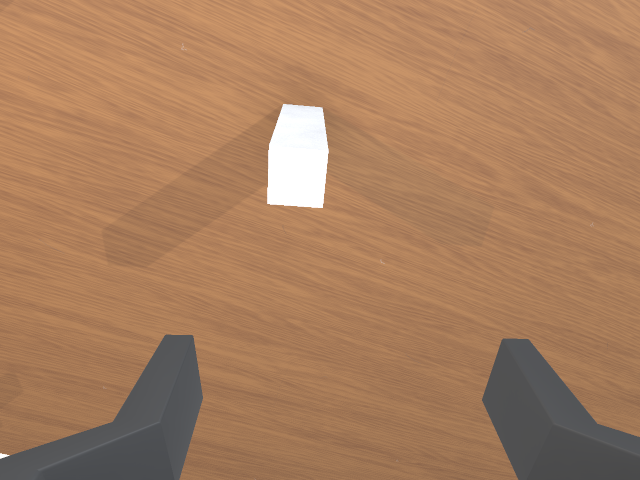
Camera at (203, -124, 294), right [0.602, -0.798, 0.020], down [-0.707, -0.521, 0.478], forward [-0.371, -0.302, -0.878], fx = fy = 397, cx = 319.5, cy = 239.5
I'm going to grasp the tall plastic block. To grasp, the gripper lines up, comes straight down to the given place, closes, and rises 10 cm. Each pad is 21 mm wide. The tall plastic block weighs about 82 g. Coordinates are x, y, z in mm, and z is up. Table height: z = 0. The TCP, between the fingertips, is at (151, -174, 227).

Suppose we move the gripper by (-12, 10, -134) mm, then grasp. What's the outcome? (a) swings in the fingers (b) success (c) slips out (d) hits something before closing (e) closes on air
b
